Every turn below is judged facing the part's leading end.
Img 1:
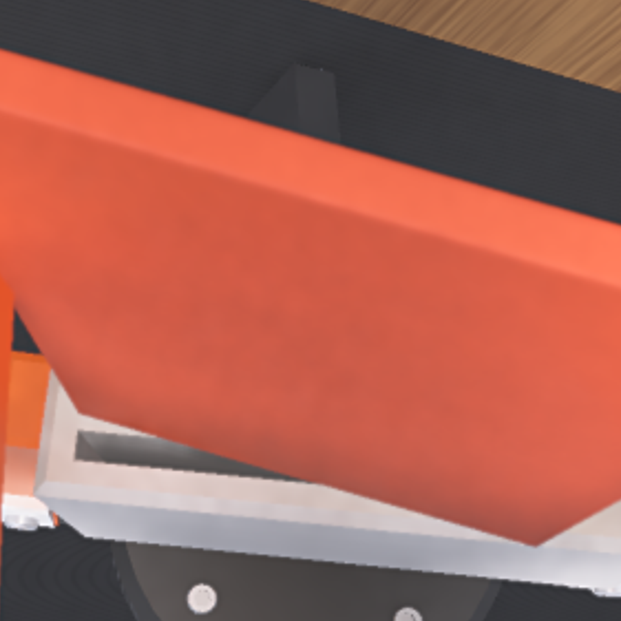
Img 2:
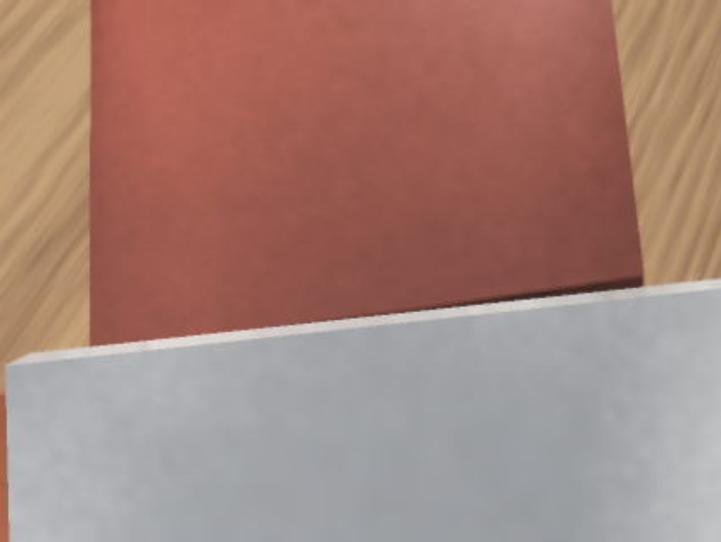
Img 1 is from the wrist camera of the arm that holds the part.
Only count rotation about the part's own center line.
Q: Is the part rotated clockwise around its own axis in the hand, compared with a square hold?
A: No
